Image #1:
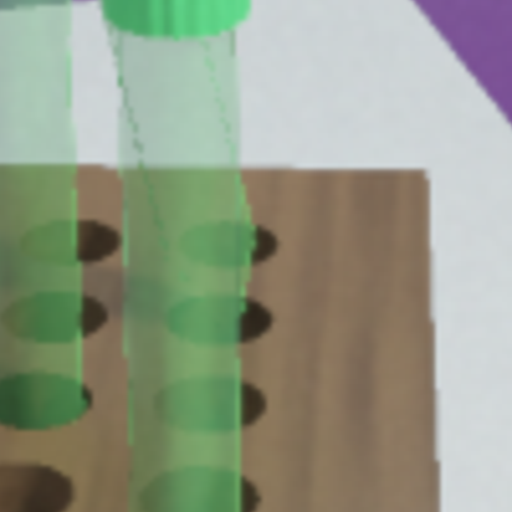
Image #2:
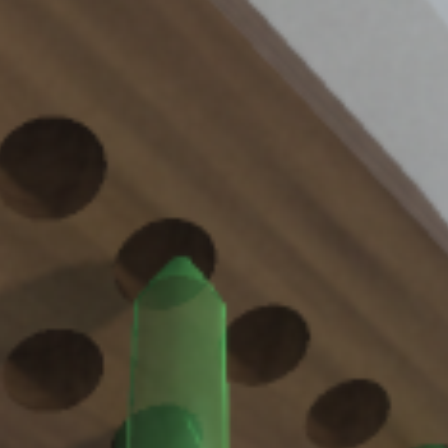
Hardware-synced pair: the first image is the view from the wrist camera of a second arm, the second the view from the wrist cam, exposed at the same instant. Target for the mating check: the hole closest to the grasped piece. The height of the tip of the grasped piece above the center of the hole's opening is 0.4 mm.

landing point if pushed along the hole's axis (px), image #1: x=229, y=324
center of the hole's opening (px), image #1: x=219, y=319
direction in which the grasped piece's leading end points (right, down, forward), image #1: [0.25, 0.94, 0.24]
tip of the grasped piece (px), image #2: x=180, y=265
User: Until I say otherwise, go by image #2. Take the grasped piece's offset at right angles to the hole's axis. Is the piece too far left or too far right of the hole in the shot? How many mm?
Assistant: Right, 1 mm
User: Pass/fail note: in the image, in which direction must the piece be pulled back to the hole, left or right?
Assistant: Left
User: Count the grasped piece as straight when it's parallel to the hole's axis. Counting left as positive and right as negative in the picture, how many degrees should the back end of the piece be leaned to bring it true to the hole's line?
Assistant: -16°
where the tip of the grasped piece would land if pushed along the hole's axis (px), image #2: x=179, y=263
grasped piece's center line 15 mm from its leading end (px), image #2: x=178, y=368
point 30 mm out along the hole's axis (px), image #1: x=215, y=14
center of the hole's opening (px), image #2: x=165, y=265
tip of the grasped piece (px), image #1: x=229, y=321
